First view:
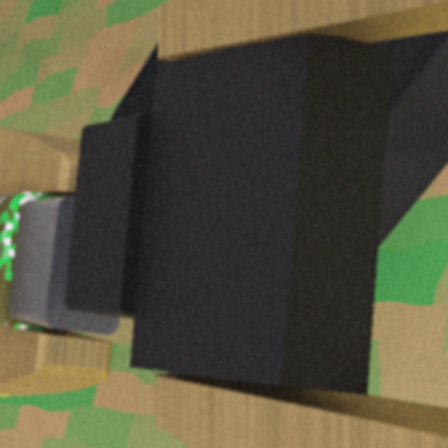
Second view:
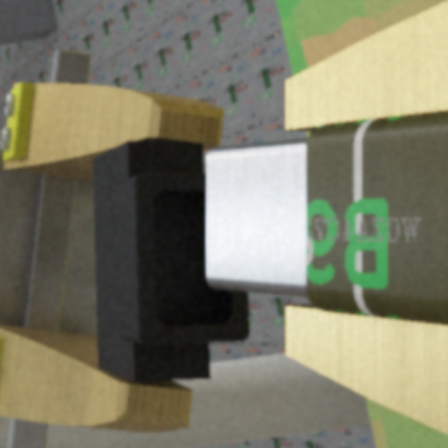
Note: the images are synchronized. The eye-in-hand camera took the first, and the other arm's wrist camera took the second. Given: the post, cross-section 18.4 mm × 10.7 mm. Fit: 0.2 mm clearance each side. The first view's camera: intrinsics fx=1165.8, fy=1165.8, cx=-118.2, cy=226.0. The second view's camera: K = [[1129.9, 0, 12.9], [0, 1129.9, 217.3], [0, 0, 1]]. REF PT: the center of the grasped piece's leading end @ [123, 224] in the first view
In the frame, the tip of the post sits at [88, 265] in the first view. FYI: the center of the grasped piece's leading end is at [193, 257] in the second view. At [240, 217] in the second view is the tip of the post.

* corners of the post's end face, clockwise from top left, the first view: [59, 194], [133, 204], [117, 336], [43, 327]
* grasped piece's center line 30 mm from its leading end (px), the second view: [137, 262]
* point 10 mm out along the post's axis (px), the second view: [196, 217]
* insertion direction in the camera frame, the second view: [0.43, 0.00, -0.91]
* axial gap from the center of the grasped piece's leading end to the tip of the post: 11.1 mm
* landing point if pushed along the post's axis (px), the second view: [241, 260]
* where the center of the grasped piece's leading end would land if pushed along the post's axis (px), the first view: [94, 225]

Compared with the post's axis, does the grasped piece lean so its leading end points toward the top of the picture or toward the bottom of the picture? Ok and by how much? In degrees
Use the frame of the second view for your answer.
up, 3.0 degrees

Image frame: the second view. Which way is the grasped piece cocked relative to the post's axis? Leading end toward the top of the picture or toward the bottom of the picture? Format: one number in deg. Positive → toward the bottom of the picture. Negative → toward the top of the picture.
-3.0

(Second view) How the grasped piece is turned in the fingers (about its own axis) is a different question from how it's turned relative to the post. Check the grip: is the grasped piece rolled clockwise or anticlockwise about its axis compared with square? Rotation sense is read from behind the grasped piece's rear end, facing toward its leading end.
clockwise

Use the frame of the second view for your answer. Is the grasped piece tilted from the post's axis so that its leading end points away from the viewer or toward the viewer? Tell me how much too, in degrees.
toward, 16.6 degrees

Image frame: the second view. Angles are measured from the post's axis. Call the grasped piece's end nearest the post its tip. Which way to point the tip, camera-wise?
Away from the camera.
